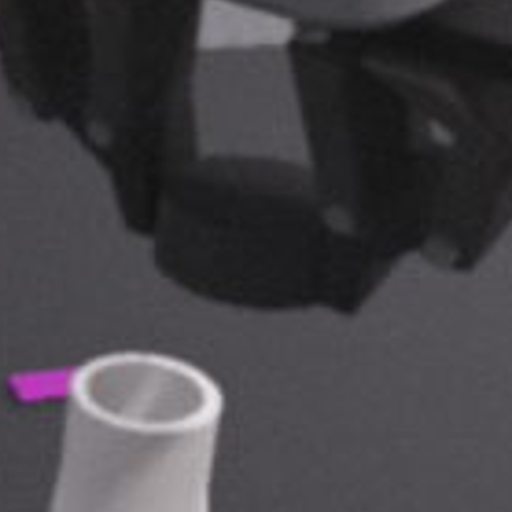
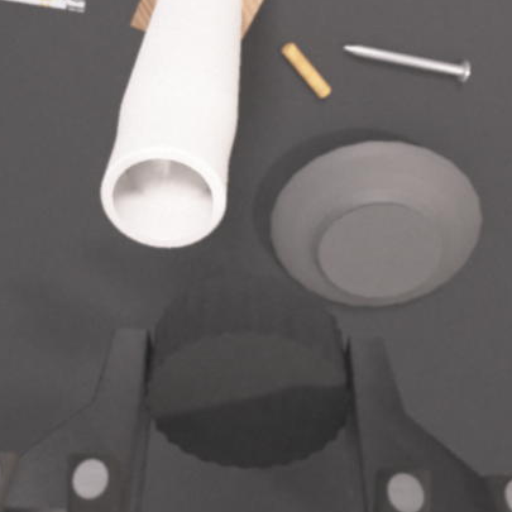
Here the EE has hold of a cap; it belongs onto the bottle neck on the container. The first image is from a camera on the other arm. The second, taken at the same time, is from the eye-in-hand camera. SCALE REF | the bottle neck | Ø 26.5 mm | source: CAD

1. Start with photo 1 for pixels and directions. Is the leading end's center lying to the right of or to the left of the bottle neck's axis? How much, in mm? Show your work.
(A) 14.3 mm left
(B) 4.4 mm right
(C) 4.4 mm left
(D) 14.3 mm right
Leading end at (251, 263), bottle neck at (145, 391)
Gap along the axis ≈ 33.7 mm
Pushed straight on, it lands at (221, 438)
Its miss has a component of 83.0 px to the right
Scale that way ≈ 5.8 px/mm
Offset = 83.0 / 5.8 = 14.3 mm
Answer: D
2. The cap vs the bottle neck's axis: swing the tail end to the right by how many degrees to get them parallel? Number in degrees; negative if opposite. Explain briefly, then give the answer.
Leading end at (251, 263)
10 mm back along its center line: (261, 206)
If it were straight, that would be at (260, 206)
The difference has a component of 0.6 px to the right
At about 6.49 px/mm, that's 0.6 / 6.49 = 0.1 mm
Its tail end leans asin(0.1 / 10) = 1° that way, so its leading end points to the left
Answer: -1
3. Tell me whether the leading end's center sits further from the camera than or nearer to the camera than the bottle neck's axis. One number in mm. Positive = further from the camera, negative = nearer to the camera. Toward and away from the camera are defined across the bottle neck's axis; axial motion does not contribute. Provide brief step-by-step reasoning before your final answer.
Photo 1: leading end at (251, 263), bottle neck at (145, 391)
Photo 2: leading end at (247, 343), bottle neck at (162, 200)
Let g be the gap along the axis, d the offset away from photo 1's camera, and s the offset to the right in photo 1
s ≈ 14.3 mm
In photo 1 it looks 22.5 mm out along the axis: 0.86 g + 0.51 d - 0.01 s = 22.5
In photo 2 it looks 20.8 mm out along the axis: 0.62 g - 0.59 d - 0.51 s = 20.8
Solving: g = 33.6 mm, d = -12.3 mm
Answer: -12.3
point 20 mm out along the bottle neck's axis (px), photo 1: (158, 292)
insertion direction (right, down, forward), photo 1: [-0.06, 0.85, 0.52]
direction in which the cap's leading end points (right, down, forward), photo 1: [-0.07, 0.85, 0.53]
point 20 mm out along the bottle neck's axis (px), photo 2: (150, 267)
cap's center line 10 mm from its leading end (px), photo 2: (247, 394)
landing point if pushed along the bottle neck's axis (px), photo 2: (249, 215)
